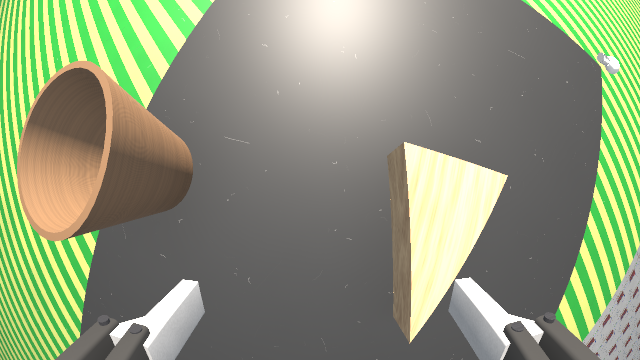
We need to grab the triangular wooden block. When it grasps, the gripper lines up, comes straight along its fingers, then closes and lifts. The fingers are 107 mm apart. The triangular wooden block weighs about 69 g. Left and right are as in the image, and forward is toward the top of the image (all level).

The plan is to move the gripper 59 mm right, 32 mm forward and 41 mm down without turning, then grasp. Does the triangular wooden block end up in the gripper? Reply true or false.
true
